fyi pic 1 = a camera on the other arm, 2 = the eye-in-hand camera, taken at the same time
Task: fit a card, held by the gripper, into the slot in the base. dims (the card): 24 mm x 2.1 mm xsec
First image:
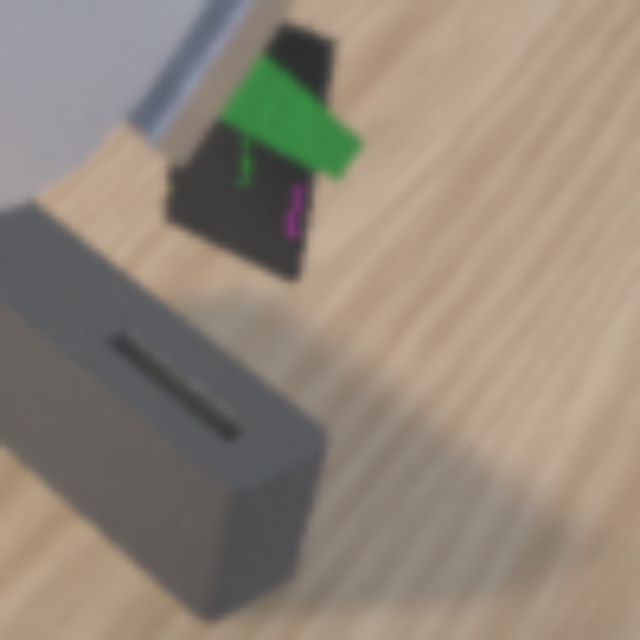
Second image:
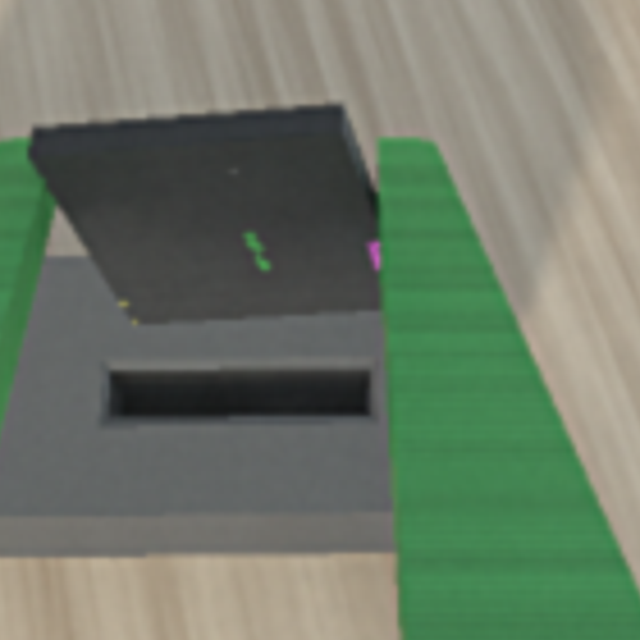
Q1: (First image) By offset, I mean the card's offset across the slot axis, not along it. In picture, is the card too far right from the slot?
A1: Yes
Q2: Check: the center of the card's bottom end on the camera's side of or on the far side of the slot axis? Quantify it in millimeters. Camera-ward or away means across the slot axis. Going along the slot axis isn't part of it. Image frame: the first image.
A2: 1.0 mm to the camera's side
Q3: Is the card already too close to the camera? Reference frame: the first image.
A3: Yes
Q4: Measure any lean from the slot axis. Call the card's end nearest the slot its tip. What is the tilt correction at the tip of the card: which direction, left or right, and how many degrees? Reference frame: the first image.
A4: Left, 3°
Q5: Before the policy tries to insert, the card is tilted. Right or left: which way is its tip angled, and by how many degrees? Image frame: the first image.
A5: Right, 3 degrees
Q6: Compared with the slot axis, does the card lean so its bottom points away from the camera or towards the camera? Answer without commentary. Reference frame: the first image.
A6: towards
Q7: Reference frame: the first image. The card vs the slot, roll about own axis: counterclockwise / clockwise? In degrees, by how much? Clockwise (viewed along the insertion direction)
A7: 1° clockwise
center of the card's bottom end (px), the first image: (229, 250)
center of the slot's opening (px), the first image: (177, 384)
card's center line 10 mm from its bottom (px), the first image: (239, 179)
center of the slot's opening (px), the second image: (240, 391)
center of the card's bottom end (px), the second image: (270, 303)
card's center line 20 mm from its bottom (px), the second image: (219, 200)
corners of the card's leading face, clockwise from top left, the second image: (136, 297), (408, 280), (409, 309), (134, 326)
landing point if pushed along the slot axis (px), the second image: (276, 369)
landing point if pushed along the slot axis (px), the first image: (202, 393)
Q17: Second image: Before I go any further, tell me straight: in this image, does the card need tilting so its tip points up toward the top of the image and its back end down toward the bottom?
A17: Yes
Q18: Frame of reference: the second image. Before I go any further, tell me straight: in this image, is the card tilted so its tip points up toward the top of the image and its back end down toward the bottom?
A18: No
